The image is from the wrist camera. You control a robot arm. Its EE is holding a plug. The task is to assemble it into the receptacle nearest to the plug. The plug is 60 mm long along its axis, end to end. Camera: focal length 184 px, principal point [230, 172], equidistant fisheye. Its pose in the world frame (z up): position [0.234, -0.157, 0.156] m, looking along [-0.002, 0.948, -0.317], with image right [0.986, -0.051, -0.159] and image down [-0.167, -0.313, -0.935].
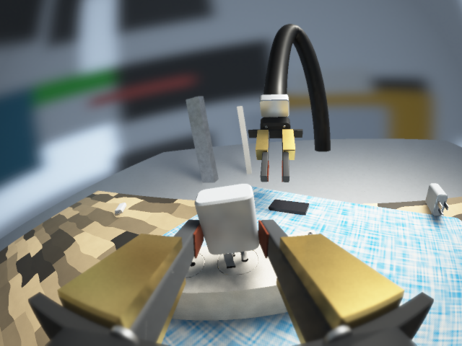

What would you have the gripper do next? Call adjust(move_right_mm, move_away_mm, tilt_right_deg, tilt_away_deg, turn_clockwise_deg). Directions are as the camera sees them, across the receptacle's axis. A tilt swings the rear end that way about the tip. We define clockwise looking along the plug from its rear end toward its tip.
adjust(0.0, 0.0, 0, 0, 0)
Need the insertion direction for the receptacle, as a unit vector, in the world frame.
[0.00, 0.00, -1.00]
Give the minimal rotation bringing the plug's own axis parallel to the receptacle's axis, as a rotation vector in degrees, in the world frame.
[0, 0, 0]
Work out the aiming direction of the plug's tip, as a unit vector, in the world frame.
[0.00, 0.00, -1.00]
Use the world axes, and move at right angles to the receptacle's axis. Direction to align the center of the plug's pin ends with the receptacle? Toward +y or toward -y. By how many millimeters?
0 mm
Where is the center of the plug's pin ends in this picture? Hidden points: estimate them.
[237, 259]
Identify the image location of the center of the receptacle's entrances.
[237, 260]
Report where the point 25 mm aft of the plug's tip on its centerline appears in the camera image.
[232, 235]
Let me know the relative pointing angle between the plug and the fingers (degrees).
71.5
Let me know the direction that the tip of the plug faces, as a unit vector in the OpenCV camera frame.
[0.16, 0.93, 0.32]
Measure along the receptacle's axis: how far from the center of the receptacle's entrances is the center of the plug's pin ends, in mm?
2 mm
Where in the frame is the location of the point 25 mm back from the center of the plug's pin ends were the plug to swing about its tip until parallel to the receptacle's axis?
[232, 235]
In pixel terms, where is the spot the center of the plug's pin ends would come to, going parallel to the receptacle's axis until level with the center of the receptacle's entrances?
[237, 260]
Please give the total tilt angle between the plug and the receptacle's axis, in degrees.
0.3
